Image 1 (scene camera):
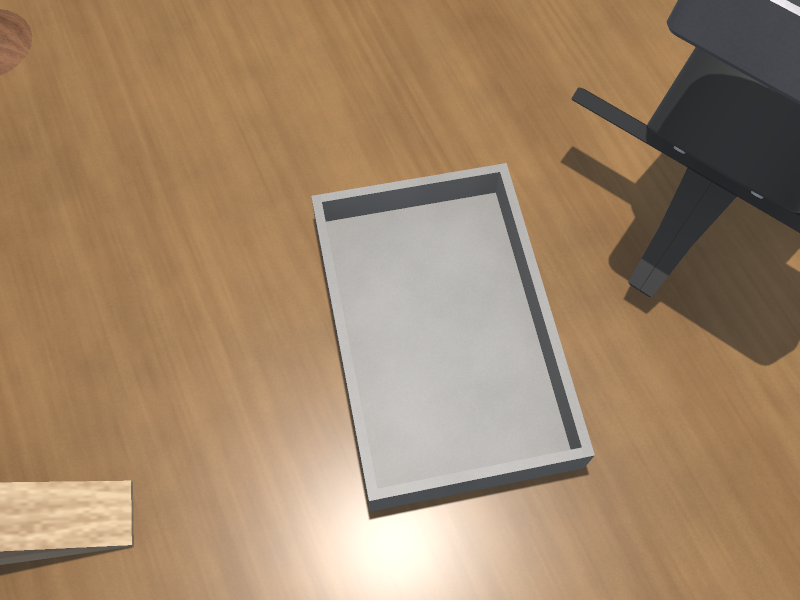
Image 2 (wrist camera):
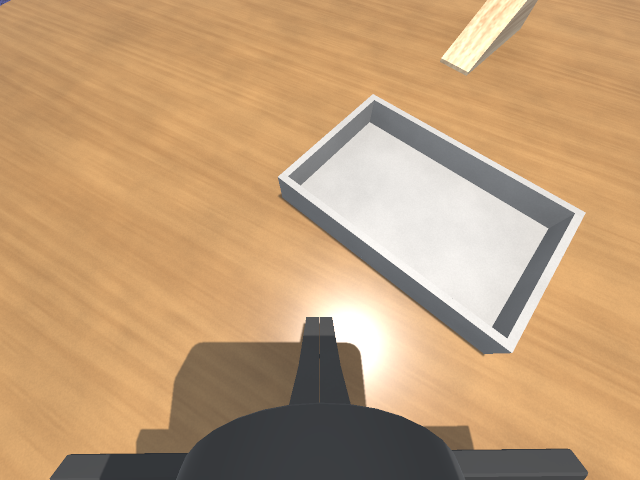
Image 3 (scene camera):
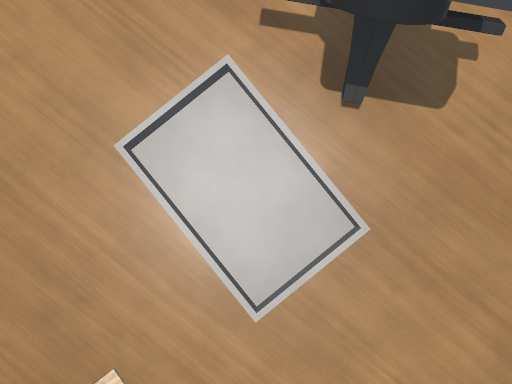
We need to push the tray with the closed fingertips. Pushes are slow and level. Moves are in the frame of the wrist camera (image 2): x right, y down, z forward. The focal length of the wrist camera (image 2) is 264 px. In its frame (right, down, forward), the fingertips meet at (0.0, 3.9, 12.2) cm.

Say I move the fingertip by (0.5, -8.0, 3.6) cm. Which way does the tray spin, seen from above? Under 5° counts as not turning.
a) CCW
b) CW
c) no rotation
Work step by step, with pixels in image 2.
The push goes from (319, 325) to (328, 172).
In image 2, it goes mostly up.
The center of mass is at (417, 208). Projected to the push's height, it's at (420, 203).
The push's line passes left of the center of mass.
Pushing up, left of the center of mass, turns it clockwise.
Answer: b
